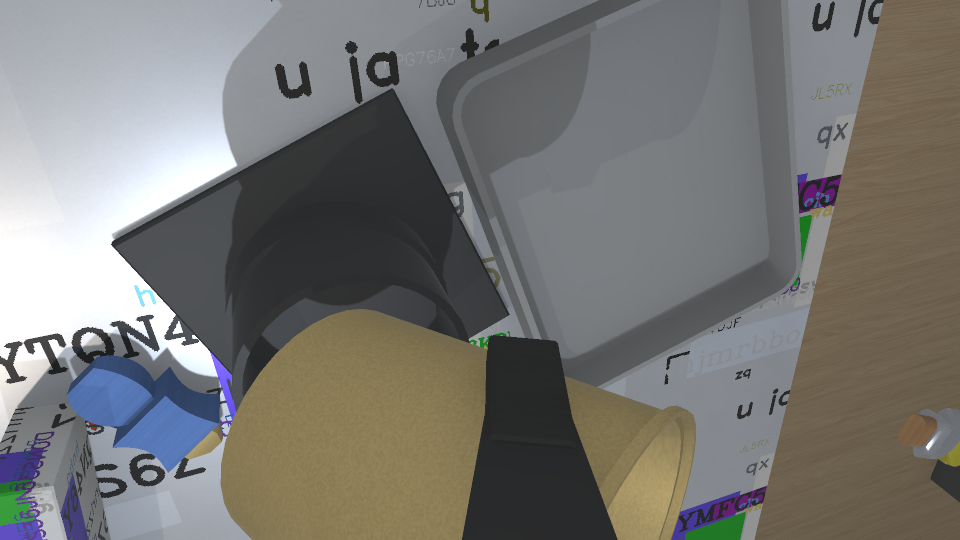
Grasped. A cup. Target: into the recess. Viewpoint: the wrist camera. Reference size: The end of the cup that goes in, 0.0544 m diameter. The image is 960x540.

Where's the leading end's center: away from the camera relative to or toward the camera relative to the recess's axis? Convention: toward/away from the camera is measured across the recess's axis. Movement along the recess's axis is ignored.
Toward

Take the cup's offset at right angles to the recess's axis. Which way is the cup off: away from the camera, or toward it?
toward

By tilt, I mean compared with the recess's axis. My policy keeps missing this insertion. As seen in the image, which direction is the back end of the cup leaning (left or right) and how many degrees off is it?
Right, 34 degrees

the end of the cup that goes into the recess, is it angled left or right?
left

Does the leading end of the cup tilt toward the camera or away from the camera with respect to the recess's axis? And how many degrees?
4° toward
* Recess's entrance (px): (358, 378)
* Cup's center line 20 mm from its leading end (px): (394, 463)
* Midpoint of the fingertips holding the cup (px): (501, 502)
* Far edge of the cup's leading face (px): (346, 502)
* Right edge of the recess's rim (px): (462, 351)
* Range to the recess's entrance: 17.7 cm
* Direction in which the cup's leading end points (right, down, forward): [-0.80, -0.30, 0.52]
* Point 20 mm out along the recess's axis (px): (372, 427)
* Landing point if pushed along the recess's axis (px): (317, 360)
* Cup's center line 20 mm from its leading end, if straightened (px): (342, 488)
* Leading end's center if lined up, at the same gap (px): (375, 441)
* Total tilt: 34°
